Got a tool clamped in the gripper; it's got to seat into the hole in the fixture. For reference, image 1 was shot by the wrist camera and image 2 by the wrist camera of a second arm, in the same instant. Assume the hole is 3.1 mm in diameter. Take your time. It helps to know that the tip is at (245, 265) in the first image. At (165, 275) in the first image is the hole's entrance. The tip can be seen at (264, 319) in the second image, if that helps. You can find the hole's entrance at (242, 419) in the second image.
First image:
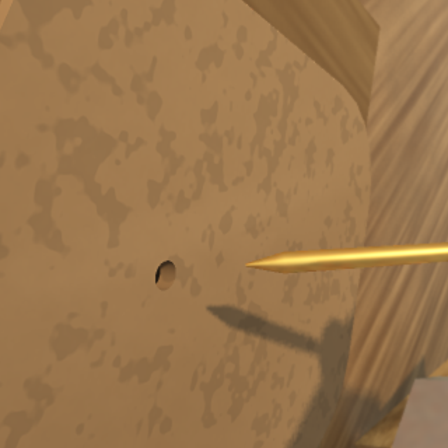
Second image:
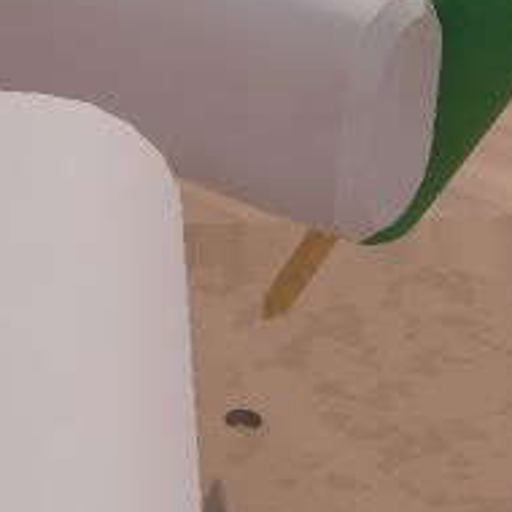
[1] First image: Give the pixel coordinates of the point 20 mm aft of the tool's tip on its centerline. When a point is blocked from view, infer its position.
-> (441, 252)

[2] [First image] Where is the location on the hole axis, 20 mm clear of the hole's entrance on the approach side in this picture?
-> (359, 287)

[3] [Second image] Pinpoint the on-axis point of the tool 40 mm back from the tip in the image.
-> (434, 75)

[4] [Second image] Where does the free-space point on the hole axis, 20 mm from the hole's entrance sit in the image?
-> (256, 215)

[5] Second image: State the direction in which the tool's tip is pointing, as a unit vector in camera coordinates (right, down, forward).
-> [-0.18, 0.42, 0.89]

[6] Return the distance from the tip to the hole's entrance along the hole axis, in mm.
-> 9 mm

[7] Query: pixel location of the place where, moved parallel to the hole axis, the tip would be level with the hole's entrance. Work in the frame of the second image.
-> (258, 407)

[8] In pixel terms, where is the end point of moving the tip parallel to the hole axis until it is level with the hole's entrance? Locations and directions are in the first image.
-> (157, 259)

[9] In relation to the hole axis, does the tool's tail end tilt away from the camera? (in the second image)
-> no

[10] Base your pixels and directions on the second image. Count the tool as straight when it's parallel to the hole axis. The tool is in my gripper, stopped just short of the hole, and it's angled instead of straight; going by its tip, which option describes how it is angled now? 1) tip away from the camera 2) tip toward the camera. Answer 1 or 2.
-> 1

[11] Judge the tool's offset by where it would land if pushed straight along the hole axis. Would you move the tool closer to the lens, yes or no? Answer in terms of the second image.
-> Yes

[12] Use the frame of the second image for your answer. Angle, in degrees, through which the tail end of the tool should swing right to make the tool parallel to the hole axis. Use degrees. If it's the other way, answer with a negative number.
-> -14.8

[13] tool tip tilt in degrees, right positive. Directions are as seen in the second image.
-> -14.8
